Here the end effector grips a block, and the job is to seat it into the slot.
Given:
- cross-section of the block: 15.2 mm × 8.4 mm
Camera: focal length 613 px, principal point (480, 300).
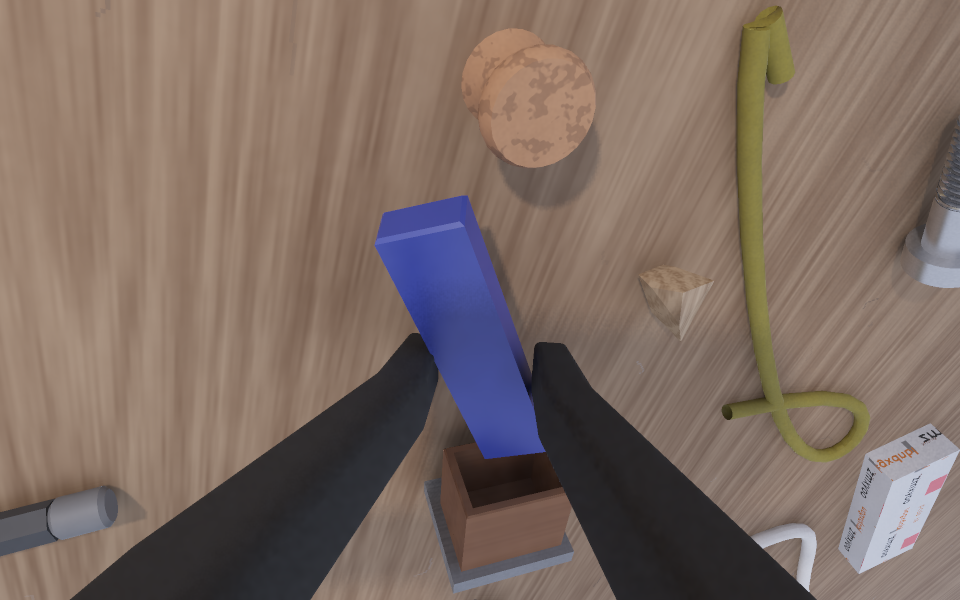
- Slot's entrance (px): (508, 469)
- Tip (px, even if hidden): (517, 441)
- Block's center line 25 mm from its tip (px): (488, 375)
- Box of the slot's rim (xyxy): [453, 434, 564, 508]
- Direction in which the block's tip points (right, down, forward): [0.28, 0.70, 0.66]
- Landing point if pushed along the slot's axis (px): (513, 464)
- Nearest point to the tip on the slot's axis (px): (511, 445)
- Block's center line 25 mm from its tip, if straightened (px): (530, 364)
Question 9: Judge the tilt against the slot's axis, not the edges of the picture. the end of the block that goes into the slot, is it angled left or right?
right
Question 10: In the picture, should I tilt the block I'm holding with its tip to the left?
Yes
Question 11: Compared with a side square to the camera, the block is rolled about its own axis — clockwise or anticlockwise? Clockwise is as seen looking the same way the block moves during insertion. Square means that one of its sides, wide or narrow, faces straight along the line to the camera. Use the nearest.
Clockwise
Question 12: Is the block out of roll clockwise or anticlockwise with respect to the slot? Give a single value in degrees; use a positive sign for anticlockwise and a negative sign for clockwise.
-21
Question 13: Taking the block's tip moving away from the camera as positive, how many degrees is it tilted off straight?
9°
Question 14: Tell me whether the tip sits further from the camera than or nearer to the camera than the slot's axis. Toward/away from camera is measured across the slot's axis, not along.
Further
